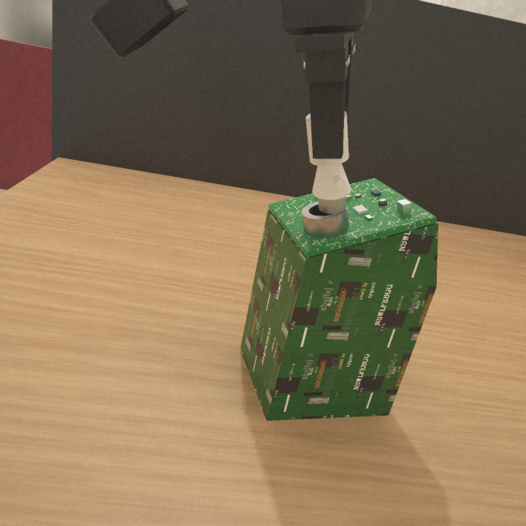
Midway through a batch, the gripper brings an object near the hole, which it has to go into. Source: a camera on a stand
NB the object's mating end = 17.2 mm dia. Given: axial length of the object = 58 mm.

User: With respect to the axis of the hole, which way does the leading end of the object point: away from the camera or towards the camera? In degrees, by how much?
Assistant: Away, 4 degrees
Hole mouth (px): (324, 209)
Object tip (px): (332, 207)
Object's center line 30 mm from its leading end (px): (329, 162)
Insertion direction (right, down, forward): [0.15, 0.86, 0.49]
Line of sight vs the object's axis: 63 degrees
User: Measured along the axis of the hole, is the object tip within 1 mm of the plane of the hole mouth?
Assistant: Yes
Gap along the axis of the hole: 0.7 mm
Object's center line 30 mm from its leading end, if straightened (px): (328, 161)
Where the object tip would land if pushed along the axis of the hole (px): (332, 209)
